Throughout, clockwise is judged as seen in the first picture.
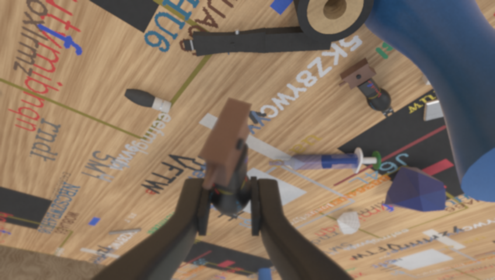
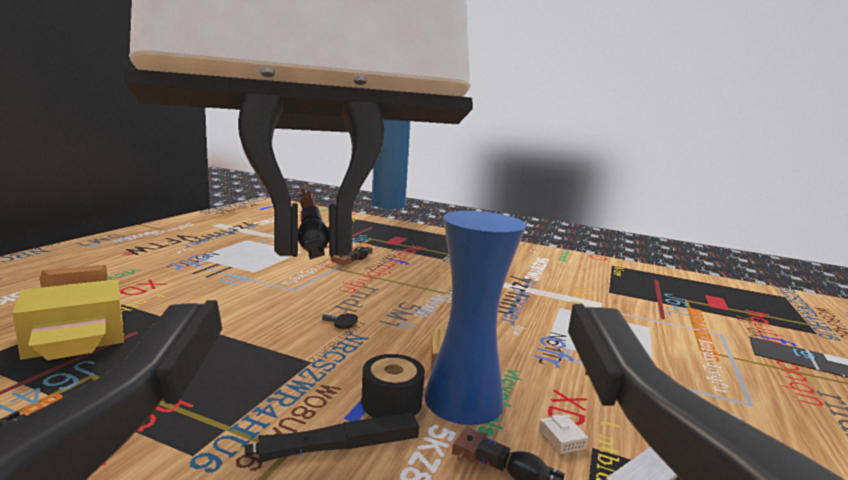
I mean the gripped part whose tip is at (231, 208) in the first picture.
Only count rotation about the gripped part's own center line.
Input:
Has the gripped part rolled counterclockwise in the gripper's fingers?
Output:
No
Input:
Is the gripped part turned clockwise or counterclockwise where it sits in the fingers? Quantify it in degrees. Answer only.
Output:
Clockwise, 19°
